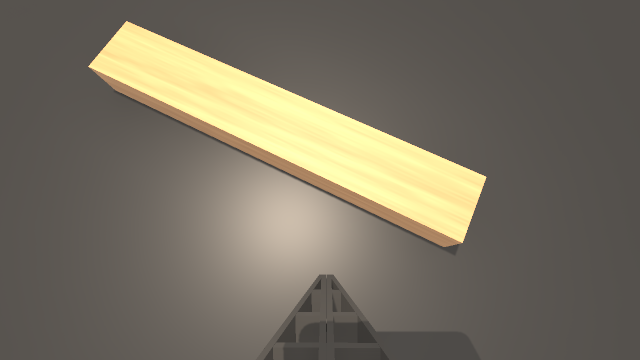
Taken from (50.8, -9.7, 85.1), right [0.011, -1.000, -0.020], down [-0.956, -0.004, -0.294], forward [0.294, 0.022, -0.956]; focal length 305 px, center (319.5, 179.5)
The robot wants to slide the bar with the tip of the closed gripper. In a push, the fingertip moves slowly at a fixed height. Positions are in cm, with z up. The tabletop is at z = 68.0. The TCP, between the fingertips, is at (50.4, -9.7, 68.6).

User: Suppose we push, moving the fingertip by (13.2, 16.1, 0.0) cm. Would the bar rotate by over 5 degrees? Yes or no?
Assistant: No

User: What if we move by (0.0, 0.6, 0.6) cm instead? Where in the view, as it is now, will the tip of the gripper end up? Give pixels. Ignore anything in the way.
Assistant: (313, 282)

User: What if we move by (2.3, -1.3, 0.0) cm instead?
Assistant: (350, 238)
